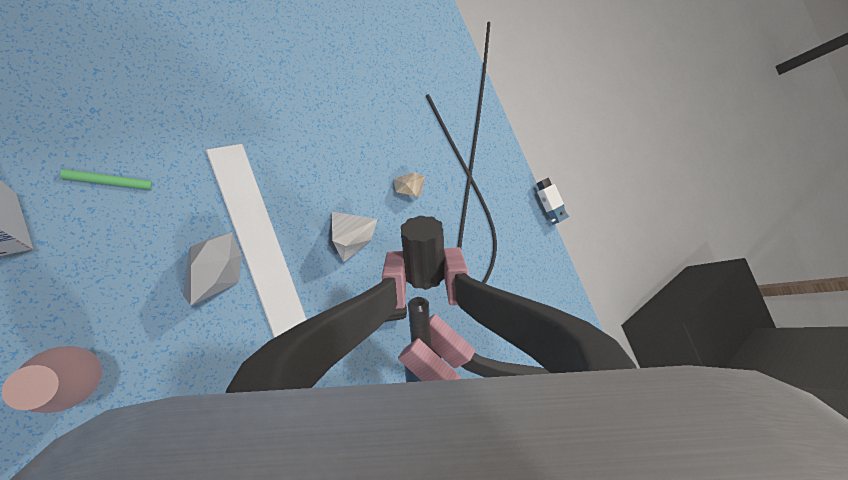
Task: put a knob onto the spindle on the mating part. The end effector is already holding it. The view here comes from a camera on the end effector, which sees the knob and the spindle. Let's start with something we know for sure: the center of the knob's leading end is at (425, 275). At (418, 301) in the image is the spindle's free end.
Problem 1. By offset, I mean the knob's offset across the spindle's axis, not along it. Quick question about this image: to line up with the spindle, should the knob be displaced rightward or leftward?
It should be displaced leftward.
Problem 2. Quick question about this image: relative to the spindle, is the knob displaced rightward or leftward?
It's displaced rightward.
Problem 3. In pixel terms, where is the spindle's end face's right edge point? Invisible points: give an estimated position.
(424, 300)
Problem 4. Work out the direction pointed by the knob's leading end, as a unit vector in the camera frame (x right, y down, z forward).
[0.05, 0.78, 0.62]
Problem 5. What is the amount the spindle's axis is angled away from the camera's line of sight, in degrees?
46
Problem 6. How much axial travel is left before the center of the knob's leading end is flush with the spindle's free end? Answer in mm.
12.2 mm
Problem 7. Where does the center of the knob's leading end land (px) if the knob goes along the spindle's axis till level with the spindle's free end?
(426, 300)
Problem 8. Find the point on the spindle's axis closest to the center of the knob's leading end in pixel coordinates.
(416, 276)
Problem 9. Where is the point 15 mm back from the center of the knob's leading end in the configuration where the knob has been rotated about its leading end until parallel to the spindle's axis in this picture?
(423, 240)
